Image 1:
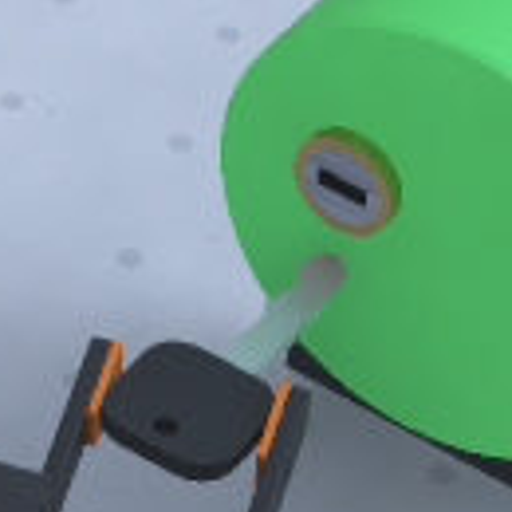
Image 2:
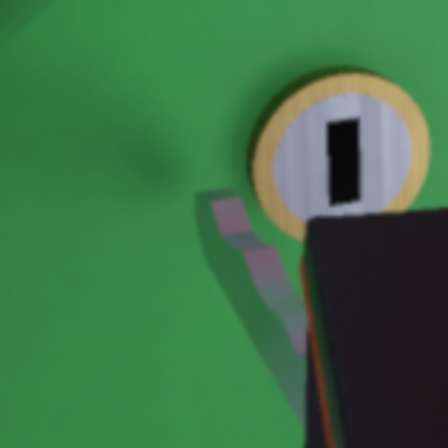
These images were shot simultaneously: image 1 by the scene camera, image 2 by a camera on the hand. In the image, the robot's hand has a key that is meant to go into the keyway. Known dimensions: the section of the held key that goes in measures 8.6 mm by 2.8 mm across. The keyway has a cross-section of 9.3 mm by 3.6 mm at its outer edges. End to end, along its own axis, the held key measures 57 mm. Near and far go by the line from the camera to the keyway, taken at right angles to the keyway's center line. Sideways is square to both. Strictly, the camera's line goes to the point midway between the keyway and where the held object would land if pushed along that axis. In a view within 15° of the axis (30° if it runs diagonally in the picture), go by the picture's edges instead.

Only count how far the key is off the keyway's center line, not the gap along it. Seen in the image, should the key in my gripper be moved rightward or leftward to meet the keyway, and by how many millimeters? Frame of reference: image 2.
Rightward, 14.2 mm

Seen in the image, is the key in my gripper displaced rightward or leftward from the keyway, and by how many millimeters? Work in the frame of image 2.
Leftward, 14.2 mm

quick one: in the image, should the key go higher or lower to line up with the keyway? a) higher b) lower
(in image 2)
a

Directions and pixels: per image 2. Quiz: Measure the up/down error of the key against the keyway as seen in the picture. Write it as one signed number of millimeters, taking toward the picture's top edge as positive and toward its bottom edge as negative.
-2.4 mm

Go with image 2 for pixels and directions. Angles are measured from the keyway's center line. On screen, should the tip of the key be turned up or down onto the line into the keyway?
down

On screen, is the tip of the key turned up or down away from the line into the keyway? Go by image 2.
up

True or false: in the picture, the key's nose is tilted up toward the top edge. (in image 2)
True

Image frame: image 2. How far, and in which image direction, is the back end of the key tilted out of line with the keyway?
4° to the right
